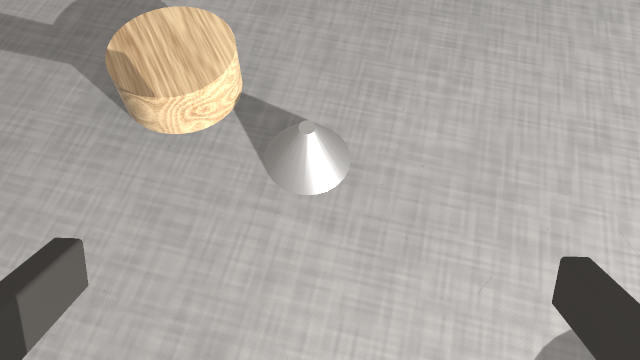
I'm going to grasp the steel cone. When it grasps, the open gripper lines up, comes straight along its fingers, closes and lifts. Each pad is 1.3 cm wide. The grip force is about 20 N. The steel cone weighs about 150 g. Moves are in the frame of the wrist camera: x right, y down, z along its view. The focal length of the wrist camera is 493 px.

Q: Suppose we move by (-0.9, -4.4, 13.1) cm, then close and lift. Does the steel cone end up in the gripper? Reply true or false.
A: false
